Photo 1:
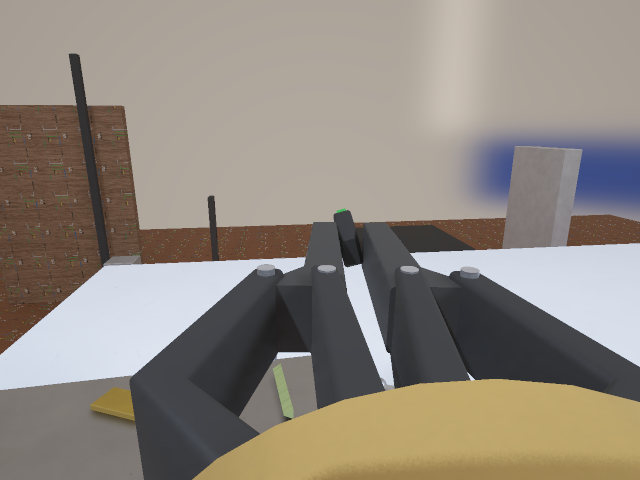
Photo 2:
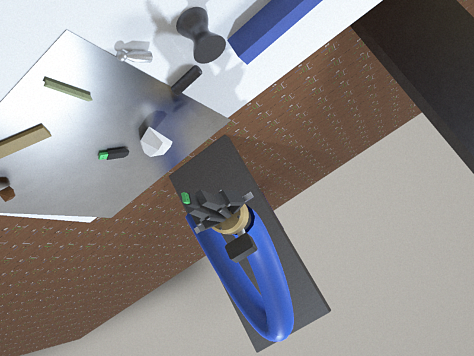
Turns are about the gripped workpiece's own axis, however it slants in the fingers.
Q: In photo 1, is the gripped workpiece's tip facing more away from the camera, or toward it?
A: Away
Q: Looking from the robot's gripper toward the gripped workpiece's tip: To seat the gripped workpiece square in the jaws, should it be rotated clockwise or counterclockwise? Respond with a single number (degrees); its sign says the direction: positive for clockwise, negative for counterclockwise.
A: +15.8
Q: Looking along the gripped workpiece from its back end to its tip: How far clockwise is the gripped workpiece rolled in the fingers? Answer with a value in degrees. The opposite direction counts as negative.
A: -15.8
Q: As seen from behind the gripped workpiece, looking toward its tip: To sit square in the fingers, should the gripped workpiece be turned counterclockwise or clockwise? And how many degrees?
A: 15.8 deg clockwise
